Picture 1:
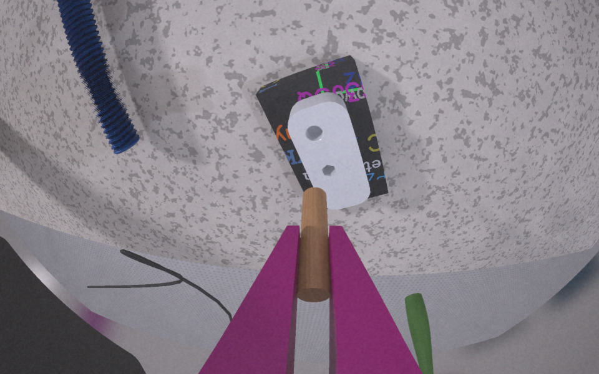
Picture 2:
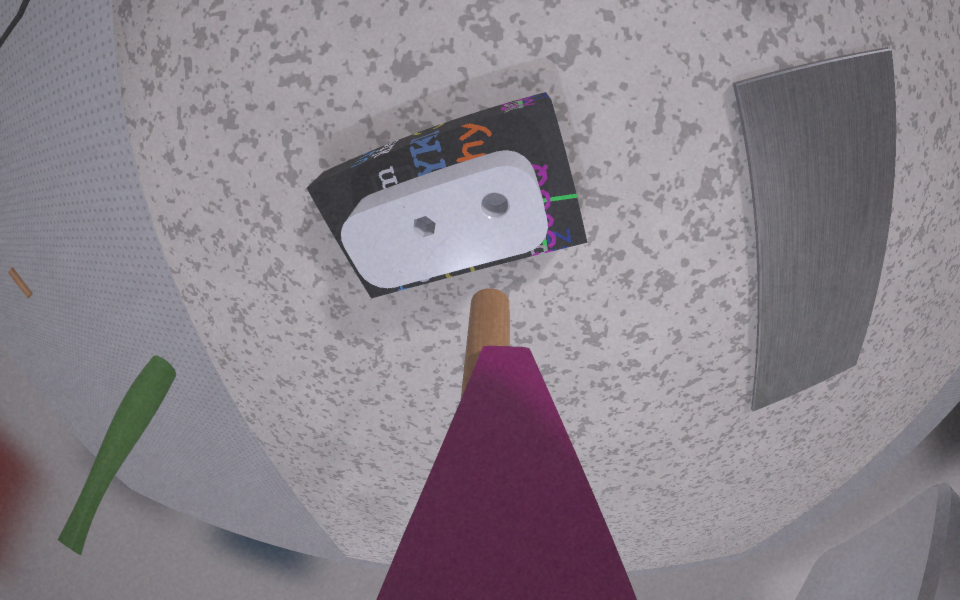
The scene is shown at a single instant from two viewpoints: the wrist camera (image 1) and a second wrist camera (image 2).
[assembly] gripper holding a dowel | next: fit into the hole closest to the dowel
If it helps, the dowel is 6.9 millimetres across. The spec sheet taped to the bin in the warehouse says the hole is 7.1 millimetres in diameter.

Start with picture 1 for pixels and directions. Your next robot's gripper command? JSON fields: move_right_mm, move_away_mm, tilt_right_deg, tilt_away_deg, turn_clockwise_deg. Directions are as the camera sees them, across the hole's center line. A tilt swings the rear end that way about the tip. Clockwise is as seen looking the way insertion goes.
{"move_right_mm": 0.0, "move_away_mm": 0.0, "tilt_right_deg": 0, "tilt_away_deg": 0, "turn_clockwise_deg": 0}
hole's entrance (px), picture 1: [314, 133]
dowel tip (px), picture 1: [314, 196]
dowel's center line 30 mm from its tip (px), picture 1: [313, 291]
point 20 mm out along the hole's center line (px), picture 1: [314, 158]
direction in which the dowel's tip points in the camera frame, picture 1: [0.05, -0.63, 0.77]
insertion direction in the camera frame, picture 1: [0.05, -0.63, 0.77]
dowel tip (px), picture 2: [490, 303]
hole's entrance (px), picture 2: [494, 205]
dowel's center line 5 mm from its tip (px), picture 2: [489, 322]
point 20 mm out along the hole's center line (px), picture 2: [492, 244]
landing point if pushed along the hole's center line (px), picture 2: [494, 206]
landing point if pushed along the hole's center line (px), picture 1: [314, 133]
